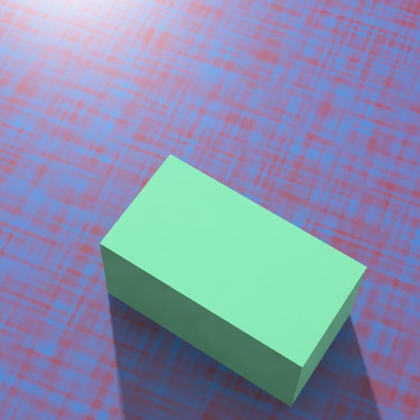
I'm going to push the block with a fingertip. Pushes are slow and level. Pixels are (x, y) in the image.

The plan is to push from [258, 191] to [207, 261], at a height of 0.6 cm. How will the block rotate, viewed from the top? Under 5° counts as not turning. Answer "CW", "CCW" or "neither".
CCW
